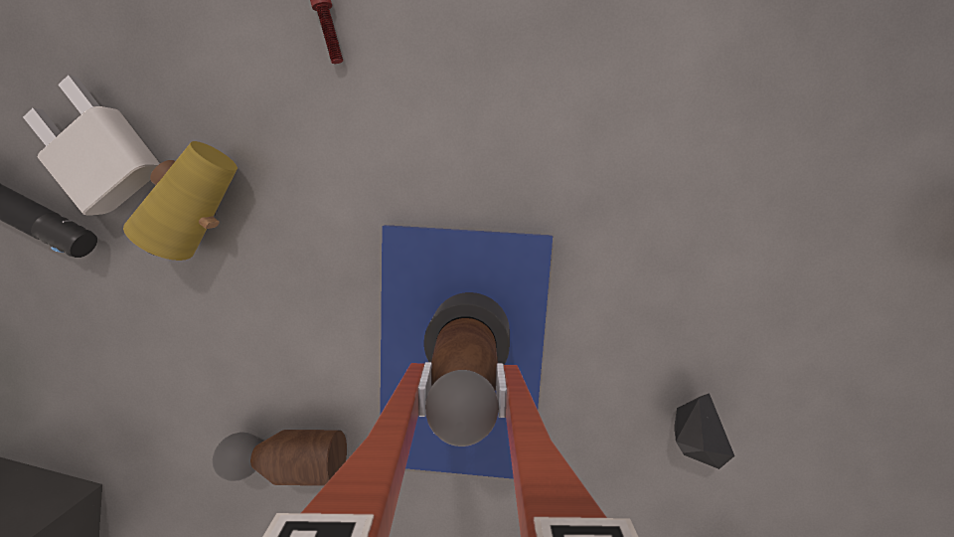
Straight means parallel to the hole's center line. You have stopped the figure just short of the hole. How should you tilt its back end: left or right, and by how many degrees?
Left, 4°
